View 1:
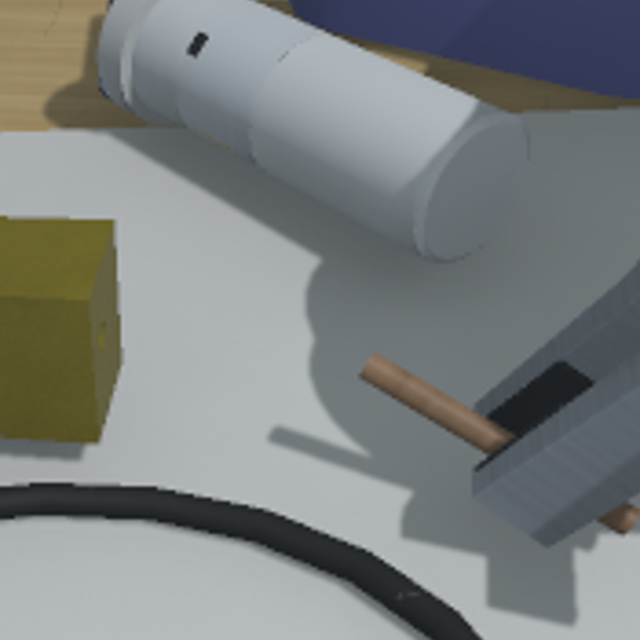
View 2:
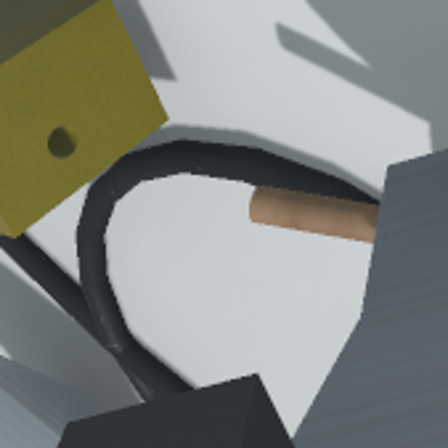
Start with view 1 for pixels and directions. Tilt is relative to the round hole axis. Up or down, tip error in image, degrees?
Up 28°
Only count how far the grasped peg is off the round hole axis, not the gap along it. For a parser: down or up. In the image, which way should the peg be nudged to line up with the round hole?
up
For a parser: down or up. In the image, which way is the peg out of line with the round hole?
down
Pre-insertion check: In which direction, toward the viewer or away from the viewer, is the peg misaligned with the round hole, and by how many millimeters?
Toward the viewer, 2.8 mm
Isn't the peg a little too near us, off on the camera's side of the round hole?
Yes
